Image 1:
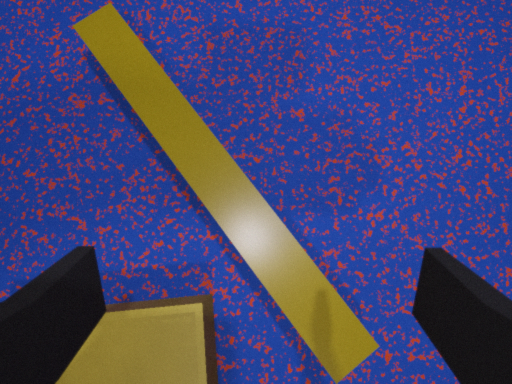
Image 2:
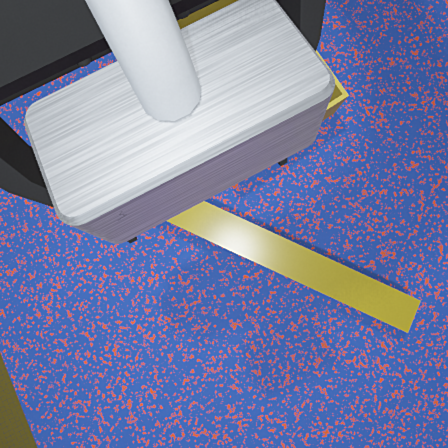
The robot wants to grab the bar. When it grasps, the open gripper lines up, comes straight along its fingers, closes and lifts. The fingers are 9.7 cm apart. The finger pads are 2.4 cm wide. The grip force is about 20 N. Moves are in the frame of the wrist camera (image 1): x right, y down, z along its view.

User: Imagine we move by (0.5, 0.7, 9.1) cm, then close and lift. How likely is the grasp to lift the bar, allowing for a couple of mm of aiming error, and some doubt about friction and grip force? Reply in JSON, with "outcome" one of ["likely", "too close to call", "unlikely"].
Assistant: {"outcome": "too close to call"}

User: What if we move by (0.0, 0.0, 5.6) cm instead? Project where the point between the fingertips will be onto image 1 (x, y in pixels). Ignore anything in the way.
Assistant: (257, 247)

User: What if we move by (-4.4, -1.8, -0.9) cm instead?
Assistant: (101, 225)

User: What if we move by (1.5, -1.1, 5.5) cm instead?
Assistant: (288, 225)

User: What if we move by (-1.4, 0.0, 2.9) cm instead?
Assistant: (222, 259)
